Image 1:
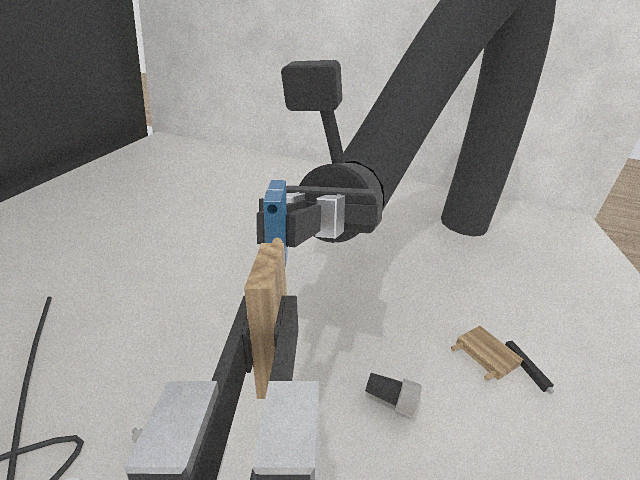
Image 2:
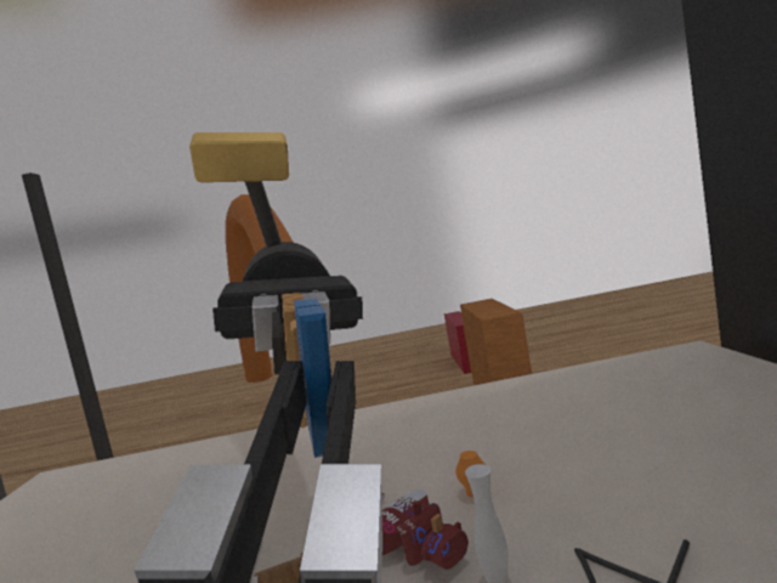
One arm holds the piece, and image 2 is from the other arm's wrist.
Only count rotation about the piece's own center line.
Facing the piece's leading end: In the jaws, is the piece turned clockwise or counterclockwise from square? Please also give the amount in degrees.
0°

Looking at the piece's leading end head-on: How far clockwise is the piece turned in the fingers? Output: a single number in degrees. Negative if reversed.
0
